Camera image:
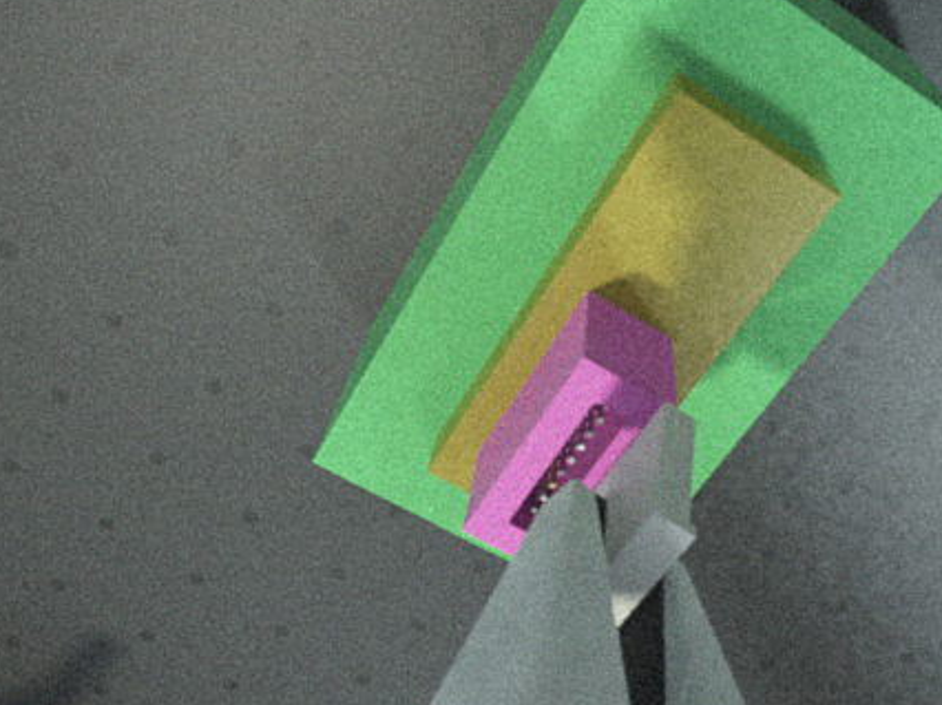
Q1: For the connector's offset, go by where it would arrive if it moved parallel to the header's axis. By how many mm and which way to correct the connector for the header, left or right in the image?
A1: 9.0 mm left
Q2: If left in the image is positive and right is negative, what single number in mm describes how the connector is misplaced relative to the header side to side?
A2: -9.0 mm
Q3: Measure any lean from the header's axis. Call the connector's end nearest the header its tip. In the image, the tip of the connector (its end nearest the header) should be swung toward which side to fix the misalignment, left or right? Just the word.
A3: left
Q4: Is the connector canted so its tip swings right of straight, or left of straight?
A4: Right
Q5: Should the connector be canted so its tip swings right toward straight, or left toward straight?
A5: Left
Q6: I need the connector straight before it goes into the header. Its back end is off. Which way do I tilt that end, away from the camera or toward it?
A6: Away from the camera.
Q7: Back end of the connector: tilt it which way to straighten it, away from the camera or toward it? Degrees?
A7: Away from the camera, 2.2°
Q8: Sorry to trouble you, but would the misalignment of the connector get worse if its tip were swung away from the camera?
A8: Yes
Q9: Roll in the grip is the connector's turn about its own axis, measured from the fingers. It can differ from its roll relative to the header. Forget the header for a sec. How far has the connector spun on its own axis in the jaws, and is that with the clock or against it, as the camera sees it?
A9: 10.8 degrees against the clock
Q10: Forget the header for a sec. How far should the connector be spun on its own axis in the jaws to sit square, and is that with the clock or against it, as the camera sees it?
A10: 10.8 degrees with the clock
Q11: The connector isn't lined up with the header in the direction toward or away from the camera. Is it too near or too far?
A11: Too near
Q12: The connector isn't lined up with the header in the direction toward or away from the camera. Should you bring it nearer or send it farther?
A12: Farther
